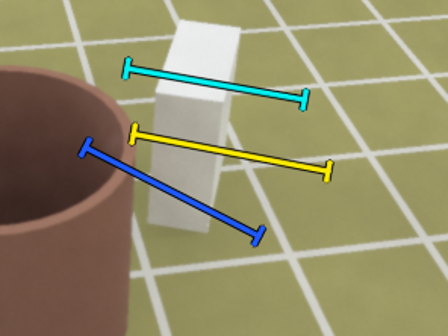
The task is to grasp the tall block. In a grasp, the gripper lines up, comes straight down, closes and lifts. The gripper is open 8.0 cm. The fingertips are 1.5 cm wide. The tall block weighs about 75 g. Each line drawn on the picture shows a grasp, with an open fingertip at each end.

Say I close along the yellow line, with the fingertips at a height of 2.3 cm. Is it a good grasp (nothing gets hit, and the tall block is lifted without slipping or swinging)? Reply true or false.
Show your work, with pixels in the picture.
Open fingertips: (133, 134) and (328, 171)
Way in: clear.
The fingers overlap it by 4.0 cm from their tips.
Width at the pads: 2.3 cm
Once gripped, the pads press on it head-on.
Weight: about 75 g
Center of mass: (193, 126), 0.1 cm horizontally from the middle of where it's gripped
The pads can hold that.
Answer: true
